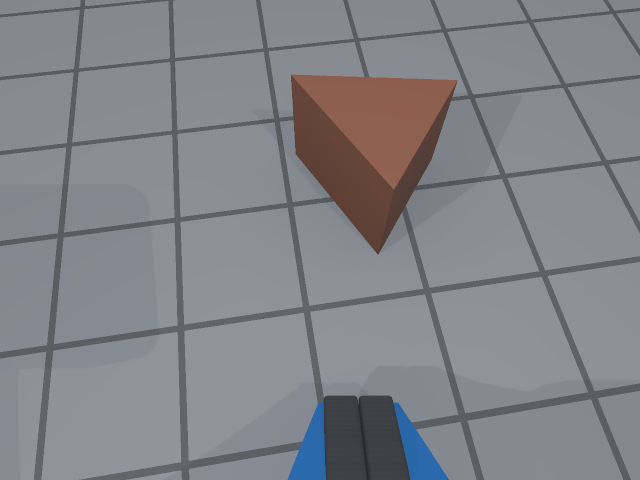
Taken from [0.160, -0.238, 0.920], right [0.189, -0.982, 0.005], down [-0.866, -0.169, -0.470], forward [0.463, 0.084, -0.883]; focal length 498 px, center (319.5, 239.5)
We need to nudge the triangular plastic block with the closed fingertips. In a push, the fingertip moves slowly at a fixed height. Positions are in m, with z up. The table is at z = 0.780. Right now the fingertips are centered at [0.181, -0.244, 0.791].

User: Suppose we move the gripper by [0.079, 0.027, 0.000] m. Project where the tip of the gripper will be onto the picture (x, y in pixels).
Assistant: [312, 146]

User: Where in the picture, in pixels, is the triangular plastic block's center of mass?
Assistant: [373, 153]

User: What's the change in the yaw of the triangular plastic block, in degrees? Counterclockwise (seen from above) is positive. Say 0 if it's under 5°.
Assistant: -16
